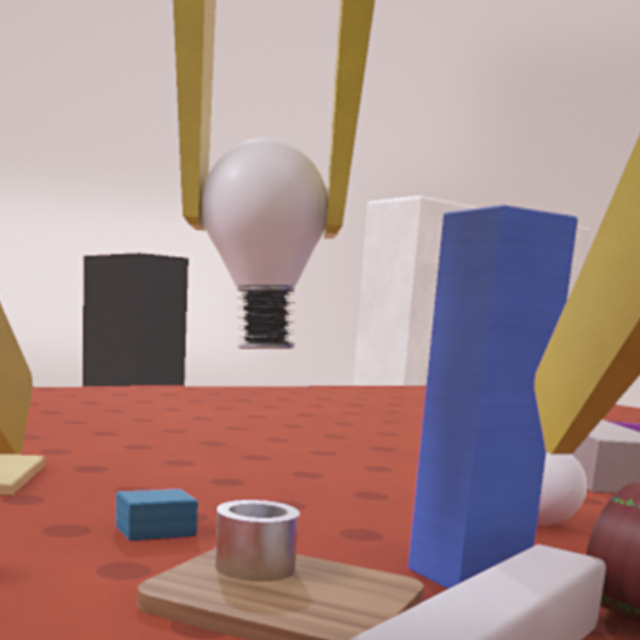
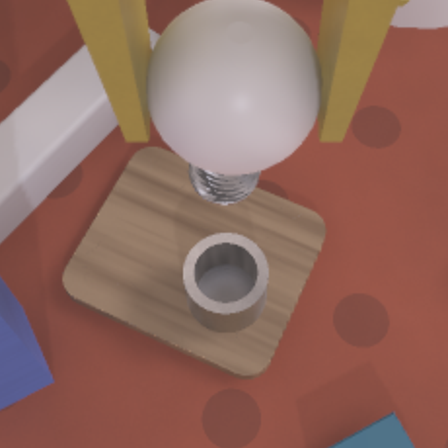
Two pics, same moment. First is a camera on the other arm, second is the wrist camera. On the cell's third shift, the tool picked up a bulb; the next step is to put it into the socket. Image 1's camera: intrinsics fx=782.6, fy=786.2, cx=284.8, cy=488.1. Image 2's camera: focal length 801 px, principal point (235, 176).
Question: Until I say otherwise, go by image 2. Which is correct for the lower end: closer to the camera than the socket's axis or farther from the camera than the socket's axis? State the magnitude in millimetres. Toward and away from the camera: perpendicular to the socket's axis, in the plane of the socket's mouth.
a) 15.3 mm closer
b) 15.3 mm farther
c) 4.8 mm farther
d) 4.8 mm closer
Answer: c
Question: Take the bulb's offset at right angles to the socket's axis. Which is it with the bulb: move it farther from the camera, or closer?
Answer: Move it closer to the camera, 4.8 mm.
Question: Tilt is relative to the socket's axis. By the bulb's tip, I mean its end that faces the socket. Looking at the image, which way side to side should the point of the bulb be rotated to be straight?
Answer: Right
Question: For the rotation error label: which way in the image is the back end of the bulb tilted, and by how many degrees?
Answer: Right, 4°
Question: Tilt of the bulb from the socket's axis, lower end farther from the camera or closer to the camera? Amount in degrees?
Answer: farther, 1 deg
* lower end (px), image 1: (266, 348)
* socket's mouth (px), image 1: (258, 510)
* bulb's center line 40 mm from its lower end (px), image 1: (264, 164)
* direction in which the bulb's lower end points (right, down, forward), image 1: [0.01, 0.98, 0.20]
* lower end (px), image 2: (223, 174)
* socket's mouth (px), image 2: (225, 272)
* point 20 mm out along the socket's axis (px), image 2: (224, 238)
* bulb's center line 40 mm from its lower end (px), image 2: (237, 53)
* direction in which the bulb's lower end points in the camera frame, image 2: [-0.07, 0.45, 0.89]
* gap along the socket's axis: 39.9 mm
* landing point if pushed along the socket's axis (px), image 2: (225, 253)
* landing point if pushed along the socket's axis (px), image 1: (257, 515)
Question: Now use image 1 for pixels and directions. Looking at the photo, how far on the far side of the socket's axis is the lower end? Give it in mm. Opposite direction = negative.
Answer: -4.8
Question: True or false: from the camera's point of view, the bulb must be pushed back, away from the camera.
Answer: True
